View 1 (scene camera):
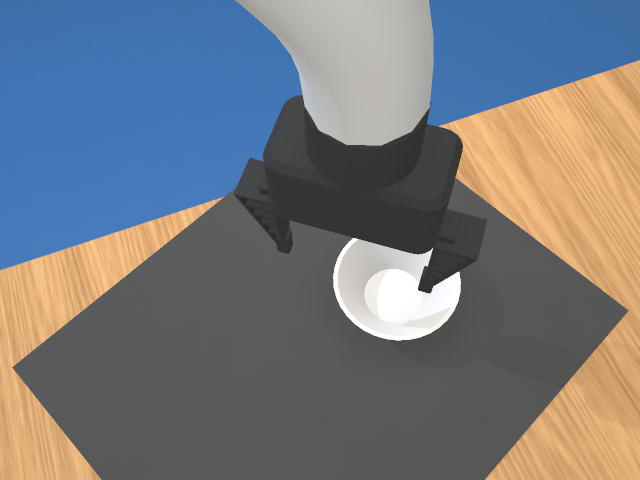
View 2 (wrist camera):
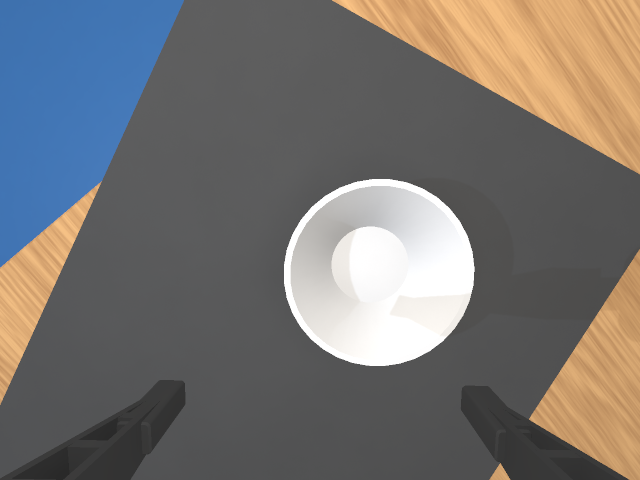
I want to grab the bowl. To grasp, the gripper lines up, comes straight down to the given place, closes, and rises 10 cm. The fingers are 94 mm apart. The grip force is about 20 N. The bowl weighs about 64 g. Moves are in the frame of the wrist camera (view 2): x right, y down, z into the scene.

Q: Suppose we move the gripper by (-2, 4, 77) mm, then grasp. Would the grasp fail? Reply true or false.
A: true
